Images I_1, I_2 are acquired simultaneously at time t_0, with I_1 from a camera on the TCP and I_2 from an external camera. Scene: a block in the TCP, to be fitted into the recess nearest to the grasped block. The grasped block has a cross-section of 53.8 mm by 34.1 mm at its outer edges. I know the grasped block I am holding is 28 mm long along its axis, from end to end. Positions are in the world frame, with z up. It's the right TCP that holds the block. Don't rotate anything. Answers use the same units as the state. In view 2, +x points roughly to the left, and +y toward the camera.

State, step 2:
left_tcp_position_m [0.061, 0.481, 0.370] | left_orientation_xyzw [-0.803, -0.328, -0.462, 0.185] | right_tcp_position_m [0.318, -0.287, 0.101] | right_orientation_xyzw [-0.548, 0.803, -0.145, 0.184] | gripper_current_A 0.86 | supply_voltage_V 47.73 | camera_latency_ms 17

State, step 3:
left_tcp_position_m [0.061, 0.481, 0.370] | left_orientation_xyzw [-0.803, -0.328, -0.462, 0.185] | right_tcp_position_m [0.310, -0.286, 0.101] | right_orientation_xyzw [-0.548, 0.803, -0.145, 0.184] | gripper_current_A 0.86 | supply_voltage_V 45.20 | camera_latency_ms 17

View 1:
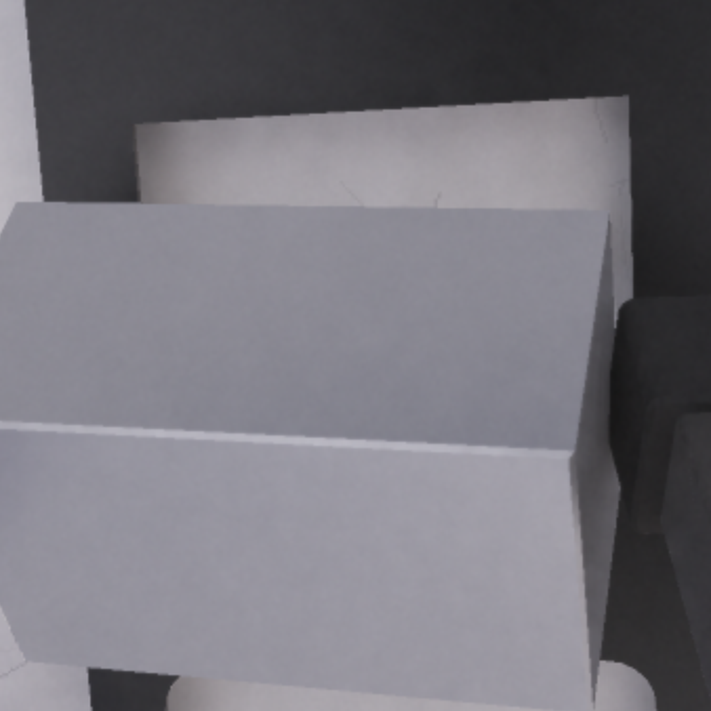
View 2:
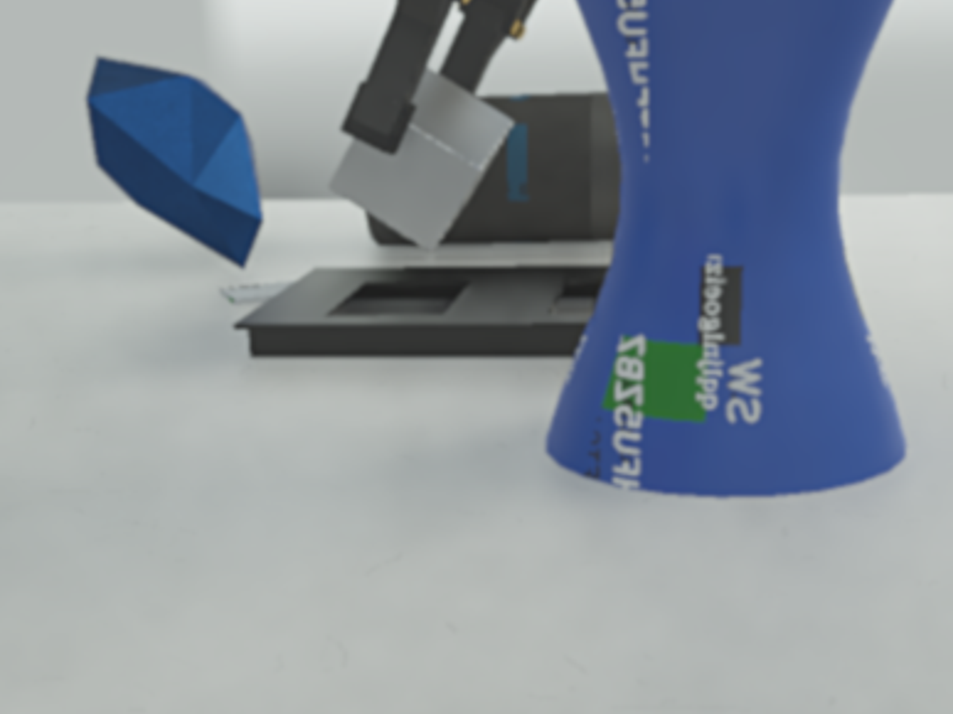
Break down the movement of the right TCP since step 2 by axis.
[-0.008, 0.001, 0.000]
